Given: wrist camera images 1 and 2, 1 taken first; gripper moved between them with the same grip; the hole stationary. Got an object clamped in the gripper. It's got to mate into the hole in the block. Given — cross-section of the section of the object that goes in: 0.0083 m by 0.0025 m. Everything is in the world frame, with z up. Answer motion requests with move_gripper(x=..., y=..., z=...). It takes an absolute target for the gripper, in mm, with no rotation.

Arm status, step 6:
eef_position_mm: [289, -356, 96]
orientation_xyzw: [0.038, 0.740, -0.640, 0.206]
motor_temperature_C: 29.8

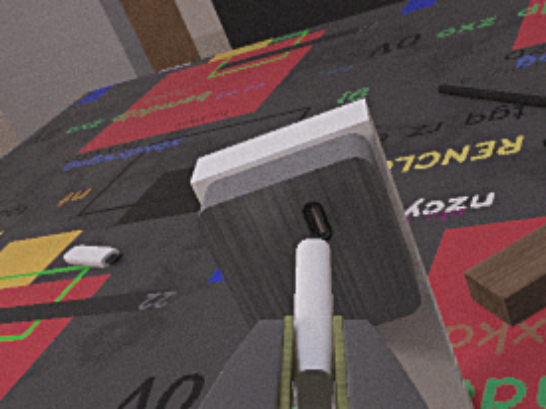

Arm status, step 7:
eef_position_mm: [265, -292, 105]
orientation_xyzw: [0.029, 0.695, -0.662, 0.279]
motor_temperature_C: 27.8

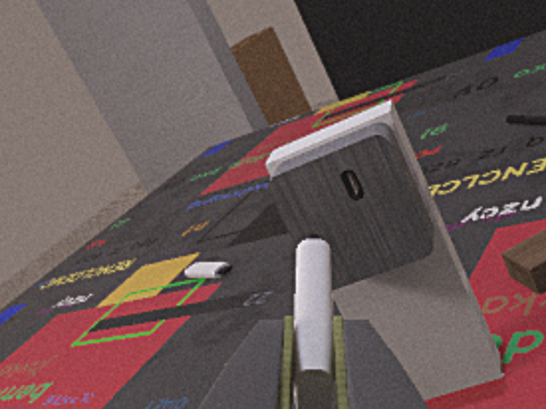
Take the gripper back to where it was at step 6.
move_gripper(x=289, y=-356, z=96)
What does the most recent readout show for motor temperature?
27.8 C
